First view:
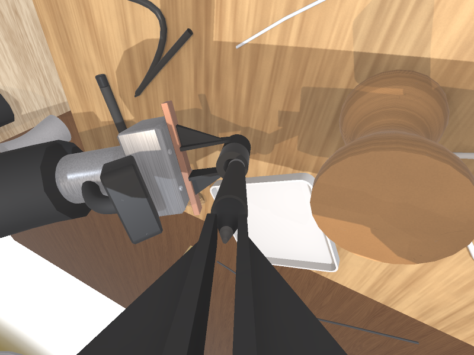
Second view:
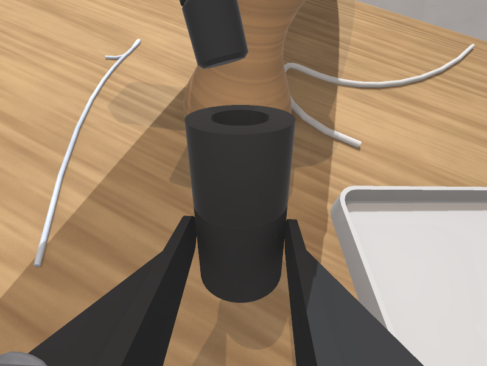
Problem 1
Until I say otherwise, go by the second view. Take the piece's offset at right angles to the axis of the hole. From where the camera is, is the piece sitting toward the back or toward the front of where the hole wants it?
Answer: back
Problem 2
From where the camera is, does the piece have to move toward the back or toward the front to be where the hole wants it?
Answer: front
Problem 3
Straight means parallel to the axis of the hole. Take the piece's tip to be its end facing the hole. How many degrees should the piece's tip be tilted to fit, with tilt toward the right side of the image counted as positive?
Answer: -13.4°
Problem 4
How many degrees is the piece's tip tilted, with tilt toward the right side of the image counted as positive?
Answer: 13.4°
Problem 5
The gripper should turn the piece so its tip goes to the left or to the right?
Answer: So the tip goes to the left.
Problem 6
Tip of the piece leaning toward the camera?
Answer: Yes
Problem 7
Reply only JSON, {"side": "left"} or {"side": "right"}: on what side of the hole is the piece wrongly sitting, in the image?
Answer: {"side": "left"}
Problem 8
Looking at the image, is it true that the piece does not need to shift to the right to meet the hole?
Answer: No
